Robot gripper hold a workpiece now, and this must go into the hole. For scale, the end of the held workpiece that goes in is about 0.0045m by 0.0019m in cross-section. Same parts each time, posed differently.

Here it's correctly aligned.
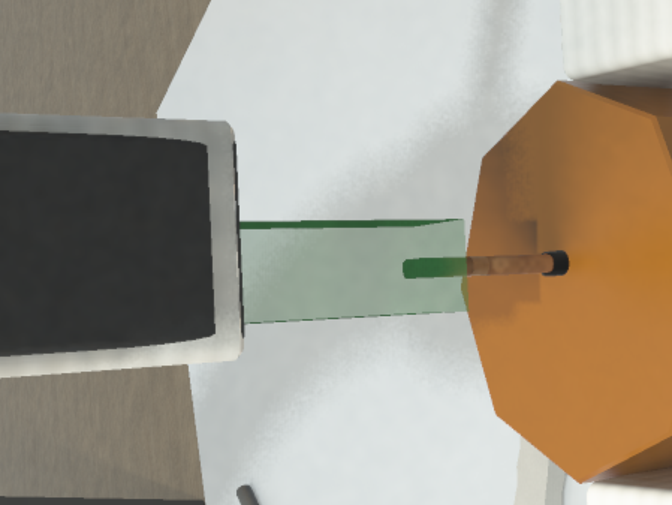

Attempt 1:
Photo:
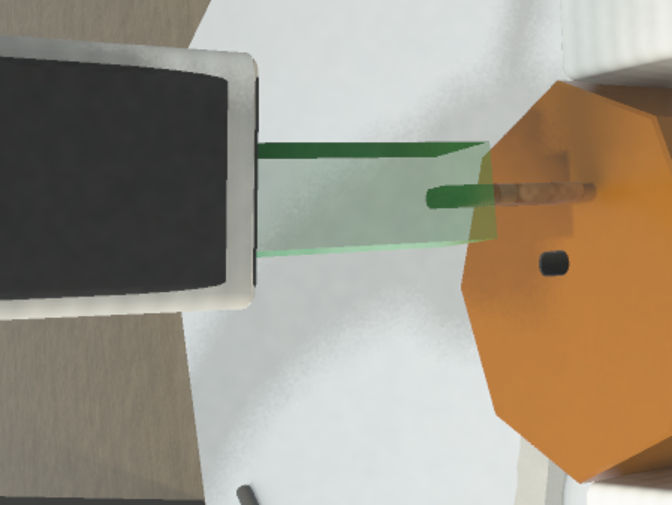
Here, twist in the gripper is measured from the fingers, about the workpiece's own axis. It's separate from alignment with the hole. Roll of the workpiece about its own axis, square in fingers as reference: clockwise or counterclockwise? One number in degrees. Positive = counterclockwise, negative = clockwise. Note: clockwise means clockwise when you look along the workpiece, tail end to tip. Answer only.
9

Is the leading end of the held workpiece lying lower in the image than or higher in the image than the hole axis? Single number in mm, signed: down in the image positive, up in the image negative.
-7.1
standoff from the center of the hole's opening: 2.5 mm
